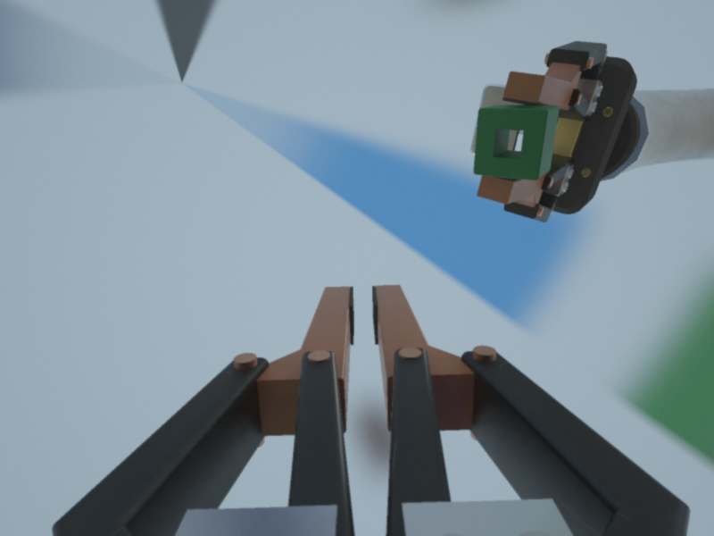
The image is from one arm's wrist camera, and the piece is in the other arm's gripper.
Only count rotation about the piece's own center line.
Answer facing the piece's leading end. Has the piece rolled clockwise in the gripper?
no
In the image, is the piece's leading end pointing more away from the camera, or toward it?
toward
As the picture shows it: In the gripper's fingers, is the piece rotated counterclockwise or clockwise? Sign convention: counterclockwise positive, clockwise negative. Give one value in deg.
+8
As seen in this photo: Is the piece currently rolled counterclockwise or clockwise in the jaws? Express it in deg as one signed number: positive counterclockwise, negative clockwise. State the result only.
+8
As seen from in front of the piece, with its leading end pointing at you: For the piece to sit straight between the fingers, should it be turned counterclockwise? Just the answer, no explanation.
no
